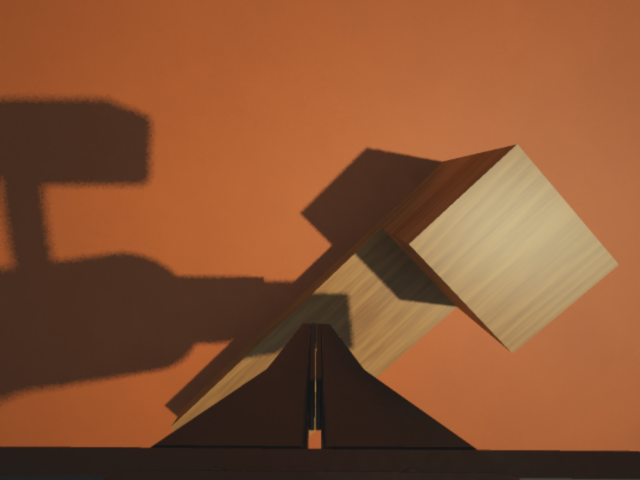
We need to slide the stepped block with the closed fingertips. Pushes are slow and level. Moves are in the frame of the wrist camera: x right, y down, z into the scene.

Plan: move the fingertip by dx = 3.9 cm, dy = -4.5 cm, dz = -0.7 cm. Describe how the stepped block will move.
It slides, and turns clockwise by about 10° (seen from above).

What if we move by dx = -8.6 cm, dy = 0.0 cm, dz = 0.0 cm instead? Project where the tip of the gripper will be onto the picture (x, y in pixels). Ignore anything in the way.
(58, 345)
